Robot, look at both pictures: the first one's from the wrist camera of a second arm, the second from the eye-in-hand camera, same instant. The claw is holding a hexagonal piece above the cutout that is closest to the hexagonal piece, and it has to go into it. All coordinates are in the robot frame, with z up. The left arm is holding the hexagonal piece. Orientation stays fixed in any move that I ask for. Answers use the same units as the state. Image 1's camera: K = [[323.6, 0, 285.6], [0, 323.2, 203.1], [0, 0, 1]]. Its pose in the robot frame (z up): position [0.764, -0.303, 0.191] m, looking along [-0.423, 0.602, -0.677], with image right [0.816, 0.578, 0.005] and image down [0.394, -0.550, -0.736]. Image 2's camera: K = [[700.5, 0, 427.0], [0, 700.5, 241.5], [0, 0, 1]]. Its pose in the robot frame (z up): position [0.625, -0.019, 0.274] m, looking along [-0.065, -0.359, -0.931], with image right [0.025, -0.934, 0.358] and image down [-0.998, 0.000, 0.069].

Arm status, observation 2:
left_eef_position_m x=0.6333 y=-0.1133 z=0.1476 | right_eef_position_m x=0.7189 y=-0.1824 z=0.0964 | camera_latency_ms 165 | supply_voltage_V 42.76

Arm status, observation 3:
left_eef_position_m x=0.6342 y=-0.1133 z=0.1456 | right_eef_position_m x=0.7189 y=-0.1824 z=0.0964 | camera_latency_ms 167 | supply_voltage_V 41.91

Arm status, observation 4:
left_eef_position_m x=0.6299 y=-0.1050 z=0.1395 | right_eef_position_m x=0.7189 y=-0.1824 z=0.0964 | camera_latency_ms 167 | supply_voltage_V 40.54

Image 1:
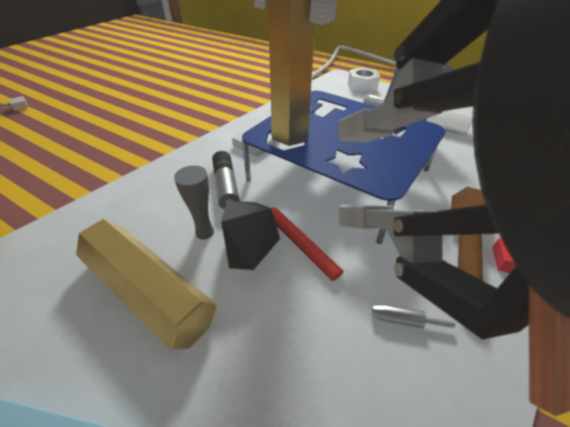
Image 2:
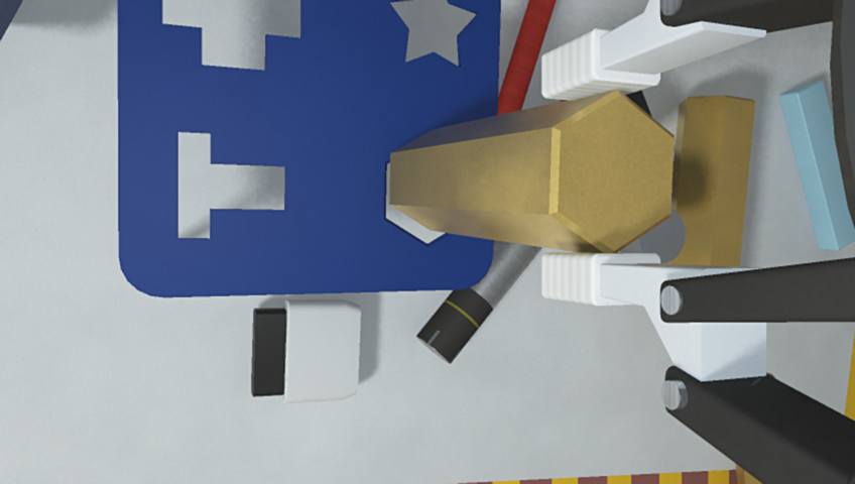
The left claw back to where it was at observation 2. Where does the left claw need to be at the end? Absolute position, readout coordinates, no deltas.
x=0.6333 y=-0.1133 z=0.1476

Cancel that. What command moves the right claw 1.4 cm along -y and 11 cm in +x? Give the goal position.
x=0.8289 y=-0.1964 z=0.0964
